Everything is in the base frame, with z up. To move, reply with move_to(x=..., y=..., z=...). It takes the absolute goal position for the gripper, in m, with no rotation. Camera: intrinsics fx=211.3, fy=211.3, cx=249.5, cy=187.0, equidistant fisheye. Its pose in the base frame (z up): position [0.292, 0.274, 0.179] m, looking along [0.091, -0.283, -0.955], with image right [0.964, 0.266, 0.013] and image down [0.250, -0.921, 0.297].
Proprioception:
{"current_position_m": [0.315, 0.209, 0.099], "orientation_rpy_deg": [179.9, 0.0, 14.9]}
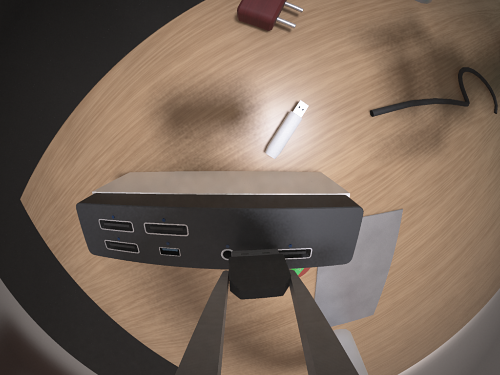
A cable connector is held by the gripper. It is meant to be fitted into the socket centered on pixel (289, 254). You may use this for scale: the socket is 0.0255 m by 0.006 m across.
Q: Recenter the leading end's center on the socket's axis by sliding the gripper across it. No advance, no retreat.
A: move_to(x=0.335, y=0.211, z=0.099)

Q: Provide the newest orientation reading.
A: [179.9, 0.0, 14.9]
